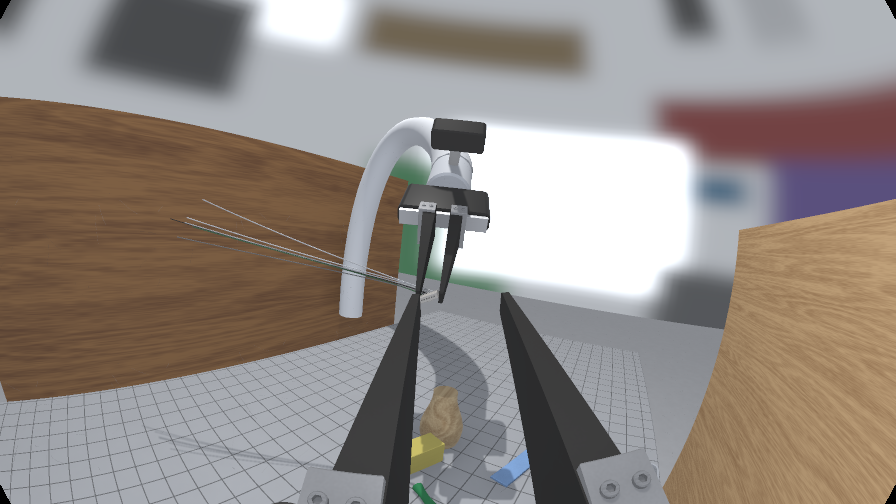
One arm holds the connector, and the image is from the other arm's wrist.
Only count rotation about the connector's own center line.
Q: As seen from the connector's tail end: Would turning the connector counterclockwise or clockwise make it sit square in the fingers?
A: counterclockwise
